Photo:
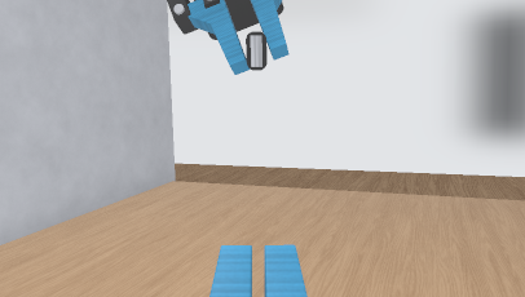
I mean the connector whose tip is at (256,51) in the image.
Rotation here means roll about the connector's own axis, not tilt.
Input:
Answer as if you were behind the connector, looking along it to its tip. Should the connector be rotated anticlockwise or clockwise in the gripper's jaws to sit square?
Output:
Clockwise

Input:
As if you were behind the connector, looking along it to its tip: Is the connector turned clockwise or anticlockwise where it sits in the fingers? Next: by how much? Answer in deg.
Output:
Anticlockwise, 19 degrees

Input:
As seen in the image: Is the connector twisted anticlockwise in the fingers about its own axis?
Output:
No

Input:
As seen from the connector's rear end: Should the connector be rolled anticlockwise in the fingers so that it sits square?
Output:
No
